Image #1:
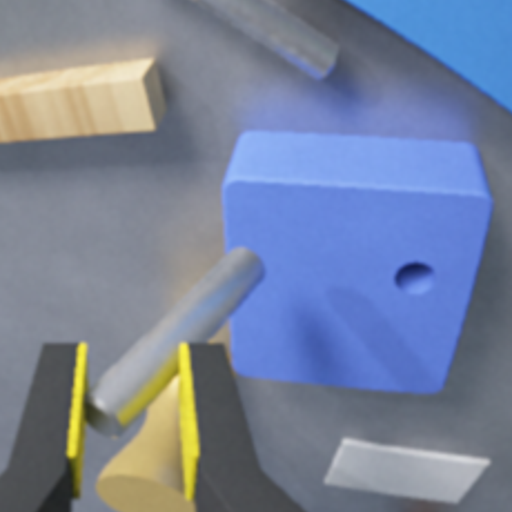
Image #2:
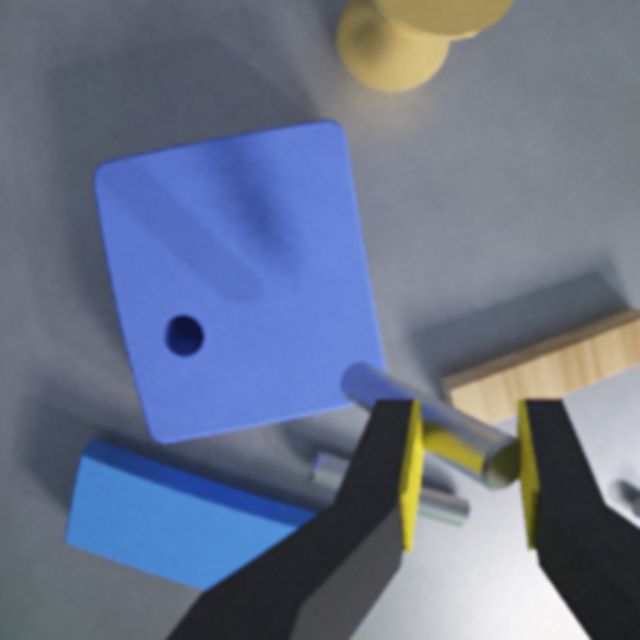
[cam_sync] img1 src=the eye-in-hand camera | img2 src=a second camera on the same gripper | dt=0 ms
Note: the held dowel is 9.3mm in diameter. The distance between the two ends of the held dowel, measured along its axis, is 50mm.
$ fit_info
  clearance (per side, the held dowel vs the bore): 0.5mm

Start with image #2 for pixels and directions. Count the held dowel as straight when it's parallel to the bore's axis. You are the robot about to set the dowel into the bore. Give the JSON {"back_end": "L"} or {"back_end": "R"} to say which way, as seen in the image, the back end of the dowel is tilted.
{"back_end": "R"}
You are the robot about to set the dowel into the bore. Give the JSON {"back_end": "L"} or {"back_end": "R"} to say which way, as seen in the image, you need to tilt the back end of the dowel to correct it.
{"back_end": "L"}
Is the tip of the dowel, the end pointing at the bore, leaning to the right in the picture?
No
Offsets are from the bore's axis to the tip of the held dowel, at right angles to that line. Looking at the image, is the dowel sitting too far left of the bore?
No
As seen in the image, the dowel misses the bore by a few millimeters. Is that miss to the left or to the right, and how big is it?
To the right, 40.2 mm
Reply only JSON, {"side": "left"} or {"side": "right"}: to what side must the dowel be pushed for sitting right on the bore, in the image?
{"side": "left"}
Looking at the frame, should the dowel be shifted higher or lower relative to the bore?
Higher
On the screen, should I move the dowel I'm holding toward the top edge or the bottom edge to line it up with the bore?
top
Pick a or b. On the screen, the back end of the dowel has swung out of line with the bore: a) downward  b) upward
a
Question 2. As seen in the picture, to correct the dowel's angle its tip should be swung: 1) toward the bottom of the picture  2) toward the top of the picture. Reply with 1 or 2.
1
